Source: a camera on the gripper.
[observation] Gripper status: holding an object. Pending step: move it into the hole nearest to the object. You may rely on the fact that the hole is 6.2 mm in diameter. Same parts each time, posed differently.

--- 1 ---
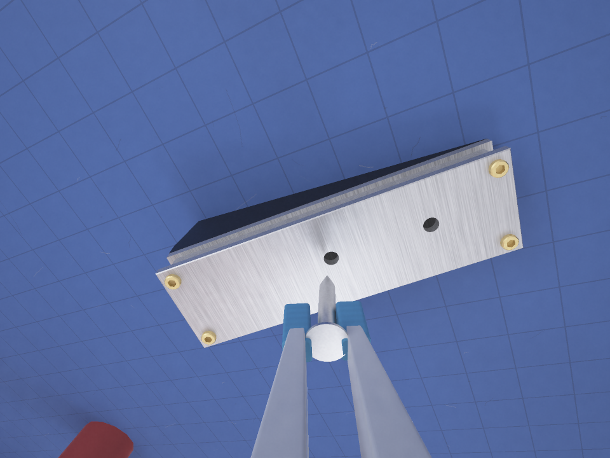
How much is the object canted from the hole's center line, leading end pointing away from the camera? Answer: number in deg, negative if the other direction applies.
6
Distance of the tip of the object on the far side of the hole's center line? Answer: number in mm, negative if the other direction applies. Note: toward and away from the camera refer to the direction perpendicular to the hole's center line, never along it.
3.3
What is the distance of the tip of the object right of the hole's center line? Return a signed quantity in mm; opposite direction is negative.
-2.6
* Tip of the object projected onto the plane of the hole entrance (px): (325, 266)
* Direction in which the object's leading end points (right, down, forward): [0.06, -0.34, 0.94]
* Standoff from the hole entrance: 7.7 mm

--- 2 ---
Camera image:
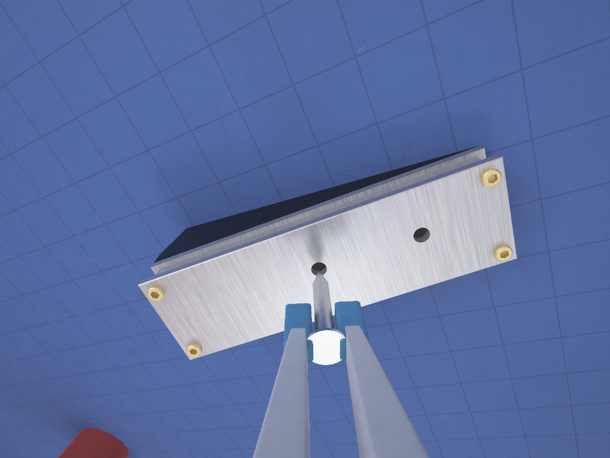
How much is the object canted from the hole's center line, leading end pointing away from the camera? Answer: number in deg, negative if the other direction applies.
0
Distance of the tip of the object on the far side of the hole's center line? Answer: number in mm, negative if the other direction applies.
0.0
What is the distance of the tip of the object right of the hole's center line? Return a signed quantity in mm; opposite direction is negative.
0.0
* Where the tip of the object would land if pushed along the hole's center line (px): (319, 269)
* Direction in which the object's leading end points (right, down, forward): [-0.01, -0.42, 0.91]
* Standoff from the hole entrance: 2.1 mm

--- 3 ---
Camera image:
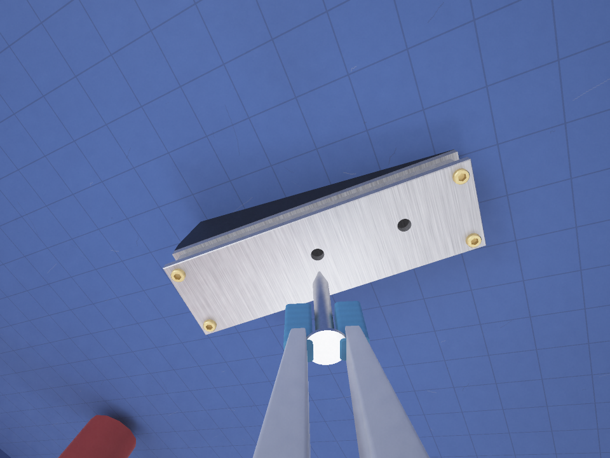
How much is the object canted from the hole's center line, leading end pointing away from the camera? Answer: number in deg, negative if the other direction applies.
0
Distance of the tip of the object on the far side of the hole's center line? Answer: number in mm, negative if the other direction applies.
-6.4
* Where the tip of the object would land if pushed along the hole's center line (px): (316, 242)
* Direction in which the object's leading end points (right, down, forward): [-0.01, -0.42, 0.91]
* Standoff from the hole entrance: 25.2 mm

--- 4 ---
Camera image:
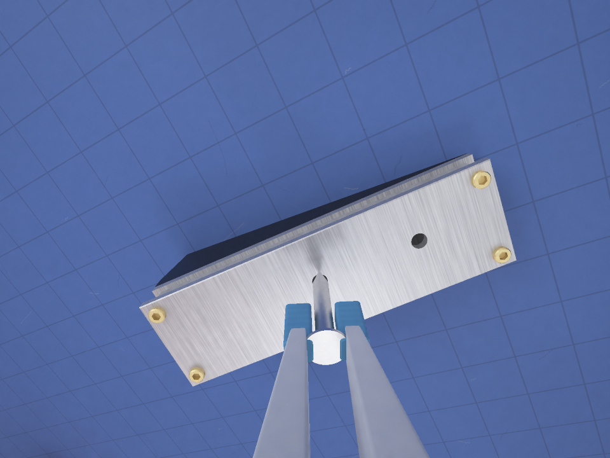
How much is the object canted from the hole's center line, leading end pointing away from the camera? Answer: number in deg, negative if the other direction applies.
-6
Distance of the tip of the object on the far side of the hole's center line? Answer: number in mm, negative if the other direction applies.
-4.3
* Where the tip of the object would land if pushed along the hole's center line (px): (319, 271)
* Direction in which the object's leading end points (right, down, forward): [-0.01, -0.42, 0.91]
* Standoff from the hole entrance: 0.5 mm

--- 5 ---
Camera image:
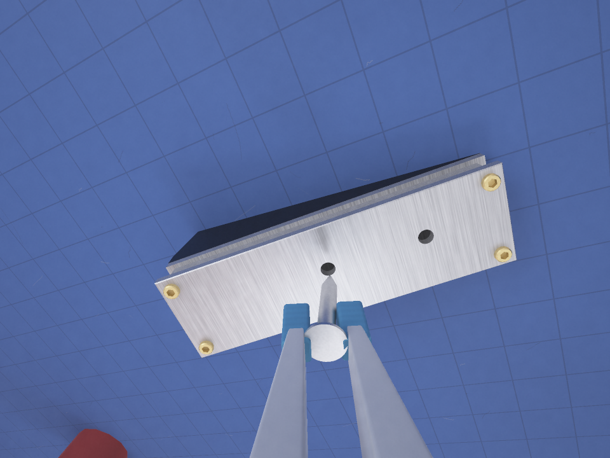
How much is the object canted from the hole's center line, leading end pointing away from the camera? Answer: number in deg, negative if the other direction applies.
4
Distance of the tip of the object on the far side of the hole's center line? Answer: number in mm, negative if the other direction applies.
-1.3
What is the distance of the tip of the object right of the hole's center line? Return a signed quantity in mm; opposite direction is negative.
0.4
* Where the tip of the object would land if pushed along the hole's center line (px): (328, 266)
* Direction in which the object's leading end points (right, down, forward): [0.10, -0.34, 0.93]
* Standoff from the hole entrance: 7.9 mm
